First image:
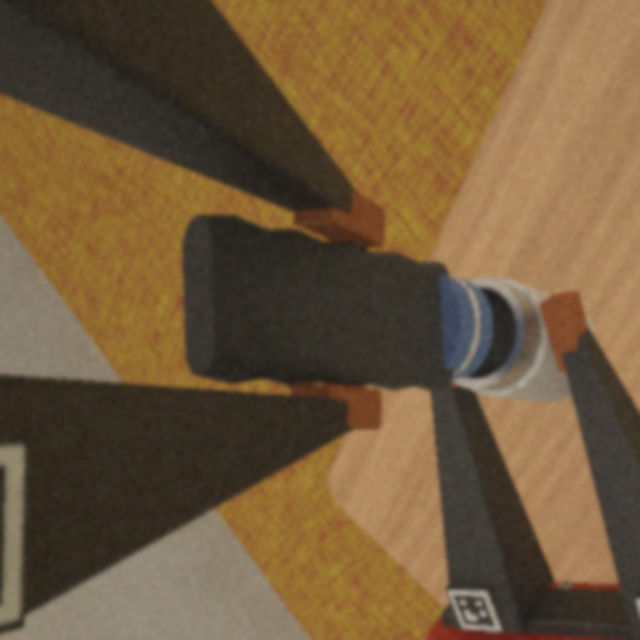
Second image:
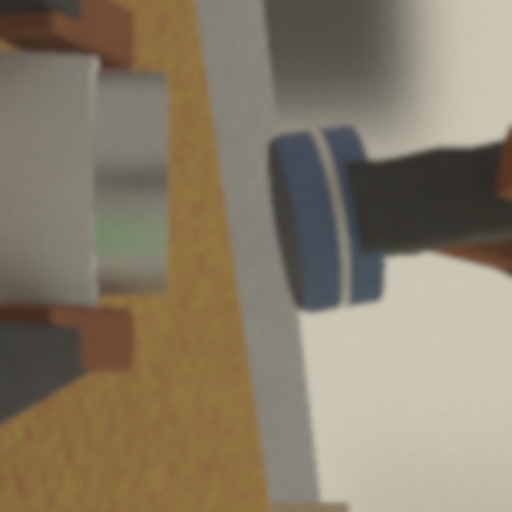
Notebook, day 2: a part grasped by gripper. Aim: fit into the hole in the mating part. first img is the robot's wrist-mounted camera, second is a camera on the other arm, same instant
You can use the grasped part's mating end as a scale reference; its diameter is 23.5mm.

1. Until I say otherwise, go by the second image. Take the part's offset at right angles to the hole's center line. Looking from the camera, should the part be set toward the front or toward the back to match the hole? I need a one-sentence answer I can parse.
It should be set toward the back.
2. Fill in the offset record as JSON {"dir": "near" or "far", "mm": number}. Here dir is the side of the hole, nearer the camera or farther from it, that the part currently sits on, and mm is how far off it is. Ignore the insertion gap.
{"dir": "near", "mm": 3}
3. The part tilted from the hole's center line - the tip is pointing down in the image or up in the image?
down
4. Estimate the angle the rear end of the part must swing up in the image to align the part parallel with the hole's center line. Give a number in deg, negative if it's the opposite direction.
-10
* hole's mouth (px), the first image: (477, 332)
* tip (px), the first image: (458, 330)
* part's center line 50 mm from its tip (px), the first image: (252, 302)
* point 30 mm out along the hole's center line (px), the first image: (397, 313)
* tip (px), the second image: (284, 226)
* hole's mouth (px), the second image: (165, 185)
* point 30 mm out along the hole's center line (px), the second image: (394, 193)
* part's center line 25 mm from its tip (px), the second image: (468, 197)
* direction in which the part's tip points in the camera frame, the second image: [-0.96, 0.18, -0.22]
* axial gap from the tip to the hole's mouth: 15 mm
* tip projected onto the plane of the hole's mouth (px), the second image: (166, 223)
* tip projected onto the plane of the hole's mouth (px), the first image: (494, 338)
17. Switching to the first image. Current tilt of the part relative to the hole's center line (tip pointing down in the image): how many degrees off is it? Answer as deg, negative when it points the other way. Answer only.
-4
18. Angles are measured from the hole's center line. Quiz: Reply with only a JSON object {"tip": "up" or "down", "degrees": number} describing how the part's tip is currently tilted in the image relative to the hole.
{"tip": "up", "degrees": 4}
